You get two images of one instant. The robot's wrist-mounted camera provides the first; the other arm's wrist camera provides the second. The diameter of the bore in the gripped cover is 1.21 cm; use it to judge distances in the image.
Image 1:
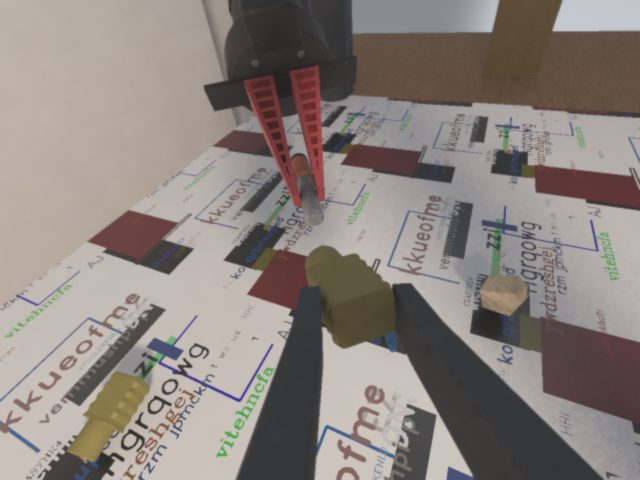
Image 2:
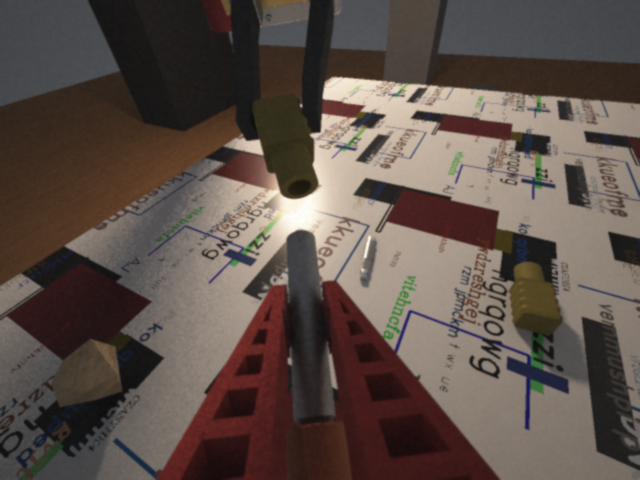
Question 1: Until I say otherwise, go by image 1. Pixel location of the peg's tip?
(314, 219)

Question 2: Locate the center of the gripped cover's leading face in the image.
(323, 263)

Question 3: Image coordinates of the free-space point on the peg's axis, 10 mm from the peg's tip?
(317, 226)

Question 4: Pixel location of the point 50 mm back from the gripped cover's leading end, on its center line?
(361, 314)

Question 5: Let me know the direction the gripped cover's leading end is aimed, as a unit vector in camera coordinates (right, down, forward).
[-0.28, -0.31, 0.91]

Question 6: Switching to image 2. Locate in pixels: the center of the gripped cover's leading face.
(299, 187)

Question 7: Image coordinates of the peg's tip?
(300, 235)

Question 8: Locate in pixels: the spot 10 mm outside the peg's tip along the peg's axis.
(299, 216)

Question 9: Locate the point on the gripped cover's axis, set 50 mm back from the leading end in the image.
(277, 116)

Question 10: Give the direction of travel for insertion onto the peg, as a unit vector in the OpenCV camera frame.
[0.10, 0.81, -0.58]

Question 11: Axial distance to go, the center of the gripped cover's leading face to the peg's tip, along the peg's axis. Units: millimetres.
35 mm

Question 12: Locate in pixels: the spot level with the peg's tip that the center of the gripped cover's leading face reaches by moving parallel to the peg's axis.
(304, 246)

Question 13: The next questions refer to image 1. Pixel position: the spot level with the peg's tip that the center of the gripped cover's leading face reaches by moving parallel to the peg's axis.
(314, 230)

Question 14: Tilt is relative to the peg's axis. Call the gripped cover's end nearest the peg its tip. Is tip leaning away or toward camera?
away

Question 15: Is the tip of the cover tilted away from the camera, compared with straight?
Yes

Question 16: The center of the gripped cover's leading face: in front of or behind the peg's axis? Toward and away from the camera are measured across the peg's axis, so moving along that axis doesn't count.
Behind

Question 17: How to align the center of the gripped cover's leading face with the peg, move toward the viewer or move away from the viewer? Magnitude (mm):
Toward, 8 mm

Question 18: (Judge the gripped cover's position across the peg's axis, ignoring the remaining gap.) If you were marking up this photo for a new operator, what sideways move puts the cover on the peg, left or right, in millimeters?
Right, 2 mm

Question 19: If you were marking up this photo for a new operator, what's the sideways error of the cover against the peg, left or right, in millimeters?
Left, 2 mm

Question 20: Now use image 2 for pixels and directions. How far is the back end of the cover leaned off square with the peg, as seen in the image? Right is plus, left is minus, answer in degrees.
-10°

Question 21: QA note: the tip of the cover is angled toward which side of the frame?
Right
